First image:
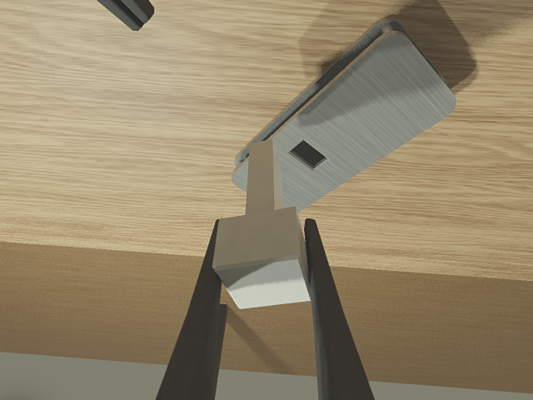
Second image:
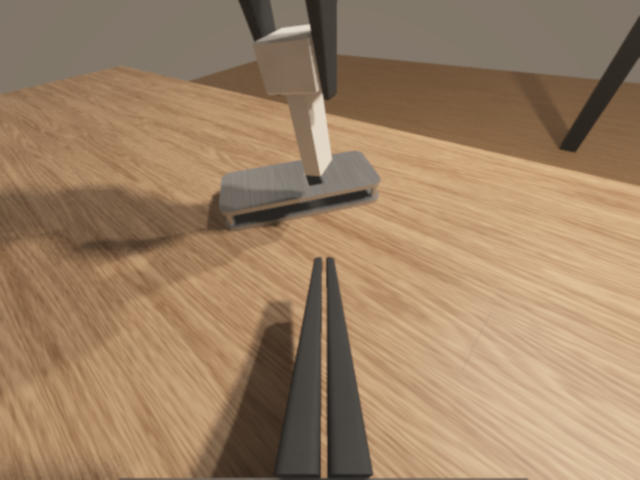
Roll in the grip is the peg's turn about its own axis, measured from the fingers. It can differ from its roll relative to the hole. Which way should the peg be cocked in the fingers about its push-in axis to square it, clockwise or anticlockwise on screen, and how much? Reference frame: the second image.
clockwise, 13.9°
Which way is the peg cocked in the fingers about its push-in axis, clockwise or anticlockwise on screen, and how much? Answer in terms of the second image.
anticlockwise, 13.9°
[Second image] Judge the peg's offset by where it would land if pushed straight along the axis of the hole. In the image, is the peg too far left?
No
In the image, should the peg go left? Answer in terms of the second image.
Yes
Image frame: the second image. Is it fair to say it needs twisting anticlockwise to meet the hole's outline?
Yes
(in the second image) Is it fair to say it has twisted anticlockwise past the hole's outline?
No
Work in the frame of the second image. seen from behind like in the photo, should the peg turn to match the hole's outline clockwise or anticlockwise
anticlockwise
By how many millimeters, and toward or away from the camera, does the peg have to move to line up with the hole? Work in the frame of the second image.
31.5 mm away from the camera.
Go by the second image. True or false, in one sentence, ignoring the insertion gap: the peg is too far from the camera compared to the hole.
False, it is not too far from the camera.
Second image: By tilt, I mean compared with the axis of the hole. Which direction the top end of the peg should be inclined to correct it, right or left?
It should be inclined to the right.
